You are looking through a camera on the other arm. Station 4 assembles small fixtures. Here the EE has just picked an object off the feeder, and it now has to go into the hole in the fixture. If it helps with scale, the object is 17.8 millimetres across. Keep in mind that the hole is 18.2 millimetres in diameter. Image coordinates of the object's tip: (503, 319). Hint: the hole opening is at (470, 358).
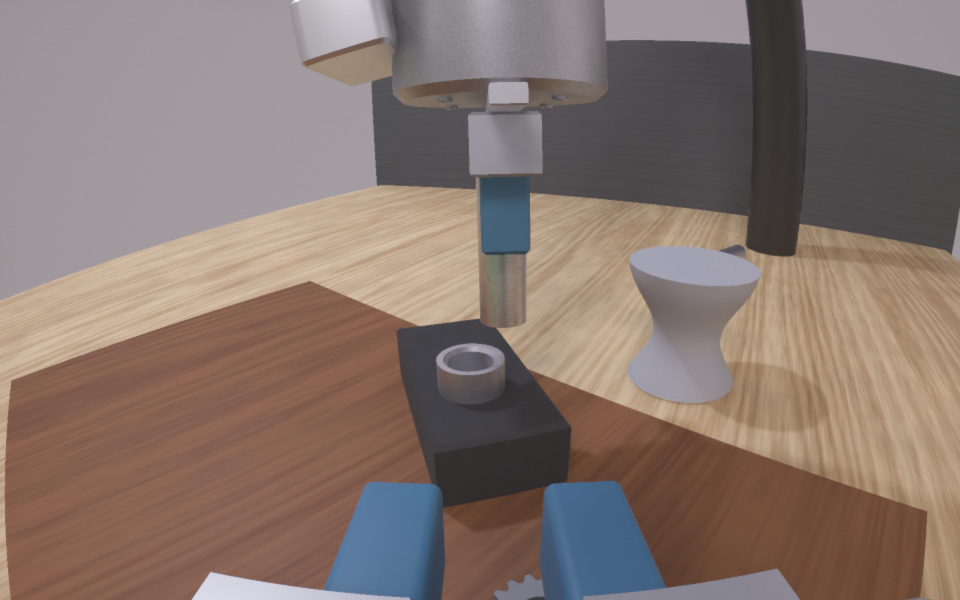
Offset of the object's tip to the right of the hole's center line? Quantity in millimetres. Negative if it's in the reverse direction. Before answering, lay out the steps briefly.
Tip at (503, 319), hole at (470, 358)
Gap along the axis ≈ 13.5 mm
Pushed straight in, it lands at (503, 351)
Its miss has a component of 33.4 px to the right
Scale that way ≈ 2.57 px/mm
Offset = 33.4 / 2.57 = 13.0 mm
=> 13.0

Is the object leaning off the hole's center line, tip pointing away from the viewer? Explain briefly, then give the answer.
If it were straight, the object would be seen about 67° from end-on
It's seen about 70° from end-on
Its top leans 70 - 67 = 3° away from the viewer, so its tip points toward the viewer
=> No

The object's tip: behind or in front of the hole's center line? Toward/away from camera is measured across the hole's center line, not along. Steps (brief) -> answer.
Tip at (503, 319), hole at (470, 358)
Gap along the axis ≈ 13.5 mm
Pushed straight in, it lands at (503, 351)
Its miss has a component of 6.3 px away from the viewer
Scale that way ≈ 1.16 px/mm
Offset = 6.3 / 1.16 = 5.4 mm
=> Behind
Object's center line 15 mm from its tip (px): (502, 282)
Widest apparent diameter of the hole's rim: 47 px
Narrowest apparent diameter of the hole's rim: 21 px
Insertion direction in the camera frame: [0.02, 0.93, 0.36]
